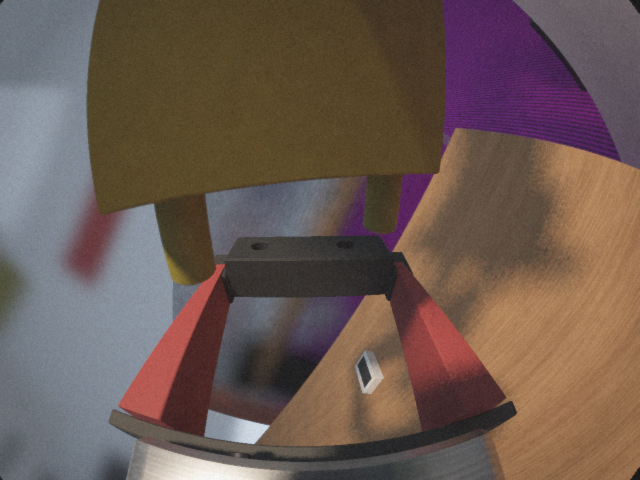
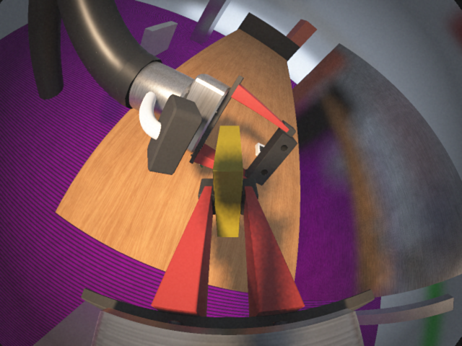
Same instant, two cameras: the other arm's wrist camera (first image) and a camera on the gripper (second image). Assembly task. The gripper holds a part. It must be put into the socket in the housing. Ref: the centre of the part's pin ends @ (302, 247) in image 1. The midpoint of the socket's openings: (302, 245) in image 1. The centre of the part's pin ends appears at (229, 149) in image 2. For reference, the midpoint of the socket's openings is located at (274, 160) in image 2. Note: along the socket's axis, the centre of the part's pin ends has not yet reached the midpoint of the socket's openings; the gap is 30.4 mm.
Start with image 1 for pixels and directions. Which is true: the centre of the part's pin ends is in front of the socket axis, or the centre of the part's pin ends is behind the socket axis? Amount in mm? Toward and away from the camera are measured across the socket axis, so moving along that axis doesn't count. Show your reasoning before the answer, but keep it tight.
Image 1: tip at (302, 247), socket at (302, 245)
Image 2: tip at (229, 149), socket at (274, 160)
Let g be the gap along the axis, d the offset away from image 1's camera, and s the offset to the right in image 1
s ≈ -0.1 mm
In image 1 it looks -0.4 mm out along the axis: 0.9 g + 0.44 d = -0.4
In image 2 it looks -36.4 mm across the axis (right is positive): 0.57 d - 0.82 s = -36.4
Solving: g = 30.8 mm, d = -64.0 mm
=> 64.0 mm in front
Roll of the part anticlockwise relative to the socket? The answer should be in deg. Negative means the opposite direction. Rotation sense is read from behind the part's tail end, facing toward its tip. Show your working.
Across its tip, its midline runs from (172, 279) to (389, 225)
Matched to the socket, that would run from (185, 246) to (421, 247)
So it's rolled about 30° anticlockwise
=> 30
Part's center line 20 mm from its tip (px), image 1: (303, 140)
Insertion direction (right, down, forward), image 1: [0.00, 0.91, 0.42]
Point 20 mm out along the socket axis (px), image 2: (277, 169)
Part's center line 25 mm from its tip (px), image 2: (229, 162)
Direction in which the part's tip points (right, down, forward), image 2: [0.02, -0.59, 0.81]
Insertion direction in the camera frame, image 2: [0.01, -0.57, 0.82]
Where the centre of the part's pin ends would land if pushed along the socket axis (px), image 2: (229, 137)
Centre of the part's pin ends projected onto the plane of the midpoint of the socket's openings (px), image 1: (306, 350)
